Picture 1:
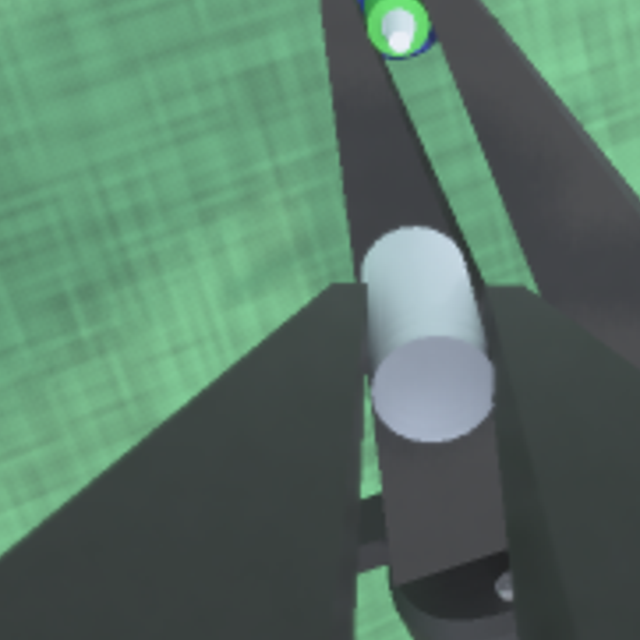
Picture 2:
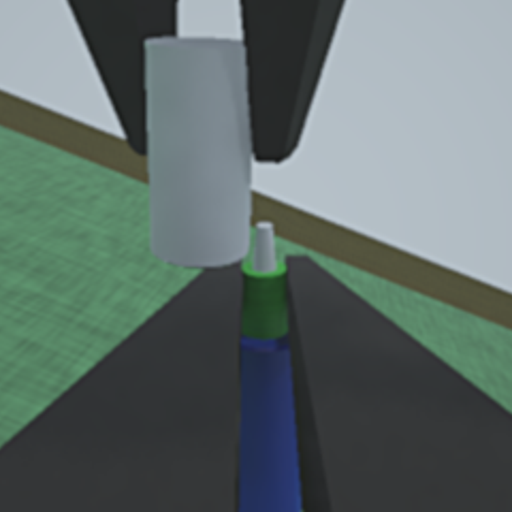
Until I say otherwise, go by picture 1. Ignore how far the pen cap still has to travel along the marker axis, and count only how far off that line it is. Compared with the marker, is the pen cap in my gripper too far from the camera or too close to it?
It's too far from the camera.

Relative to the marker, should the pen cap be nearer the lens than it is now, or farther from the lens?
Nearer

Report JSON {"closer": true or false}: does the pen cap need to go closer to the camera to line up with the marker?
{"closer": true}

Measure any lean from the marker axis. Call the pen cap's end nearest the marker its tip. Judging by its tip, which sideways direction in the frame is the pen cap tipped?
Left

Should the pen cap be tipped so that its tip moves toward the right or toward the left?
Its tip should move toward the right.
